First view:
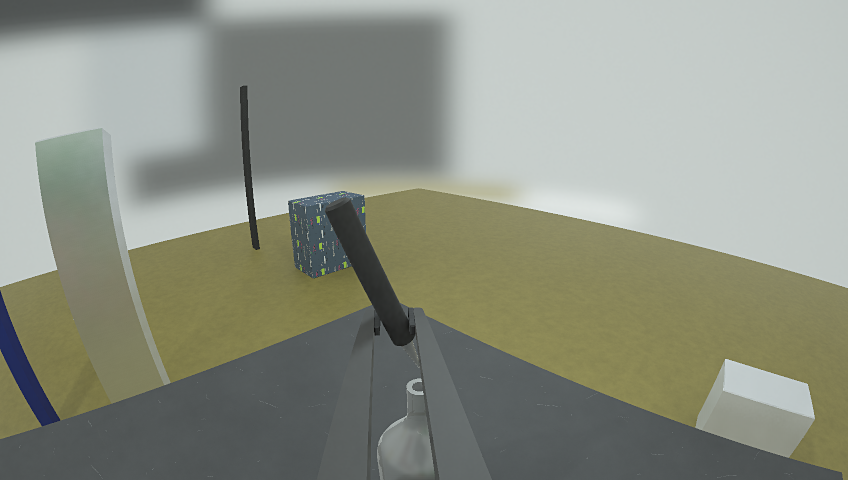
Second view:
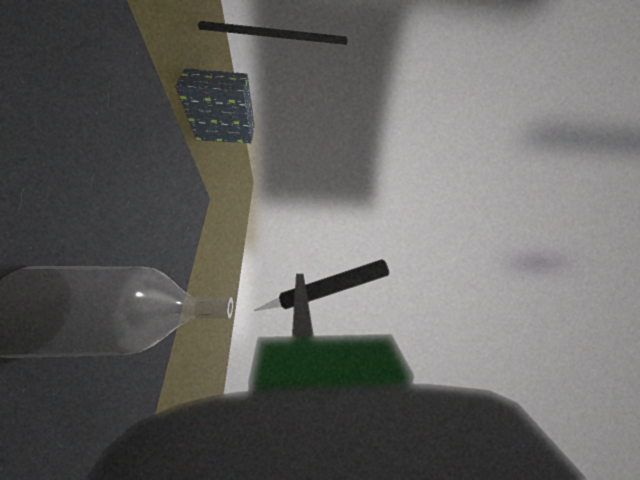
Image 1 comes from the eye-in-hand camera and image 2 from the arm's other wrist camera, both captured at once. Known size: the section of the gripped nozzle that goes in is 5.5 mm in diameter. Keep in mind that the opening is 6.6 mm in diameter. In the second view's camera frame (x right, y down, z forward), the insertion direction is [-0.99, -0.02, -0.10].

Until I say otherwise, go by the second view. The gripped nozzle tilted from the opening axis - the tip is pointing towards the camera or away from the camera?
away

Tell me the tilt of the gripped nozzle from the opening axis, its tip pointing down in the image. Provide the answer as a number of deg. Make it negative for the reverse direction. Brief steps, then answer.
Tip at (254, 310)
50 mm back along its center line: (340, 281)
If it were straight, that would be at (344, 309)
The difference has a component of 26.6 px up in the image
At about 1.85 px/mm, that's 26.6 / 1.85 = 14.4 mm
Its rear end leans asin(14.4 / 50) = 17° that way, so its tip points down in the image
=> 17

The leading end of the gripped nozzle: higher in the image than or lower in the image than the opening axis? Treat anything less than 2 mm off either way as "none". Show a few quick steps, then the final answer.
Tip at (254, 310), opening at (230, 307)
Gap along the axis ≈ 13.6 mm
Pushed straight in, it lands at (229, 310)
Its miss has a component of 2.9 px down in the image
Scale that way ≈ 1.9 px/mm
Offset = 2.9 / 1.9 = 1.5 mm
=> none

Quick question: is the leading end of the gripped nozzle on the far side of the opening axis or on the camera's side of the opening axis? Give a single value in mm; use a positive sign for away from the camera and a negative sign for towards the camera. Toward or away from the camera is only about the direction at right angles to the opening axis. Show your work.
The second view: tip at (254, 310), opening at (230, 307)
The first view: tip at (419, 367), opening at (419, 386)
Let g be the gap along the axis, d the offset away from the second view's camera, and s the offset downward in the second view
s ≈ 1.5 mm
In the second view it looks 12.7 mm out along the axis: 0.97 g + 0.23 d = 12.7
In the first view it looks 0.2 mm across the axis (right is positive): 0.48 d + 0.88 s = 0.2
Solving: g = 13.6 mm, d = -2.3 mm
=> -2.3
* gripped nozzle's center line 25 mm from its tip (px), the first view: (395, 322)
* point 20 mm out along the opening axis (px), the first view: (419, 350)
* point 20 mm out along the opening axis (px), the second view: (267, 307)
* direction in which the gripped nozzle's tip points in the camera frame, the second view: [-0.95, 0.32, 0.05]
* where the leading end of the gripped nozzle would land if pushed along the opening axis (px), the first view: (419, 391)
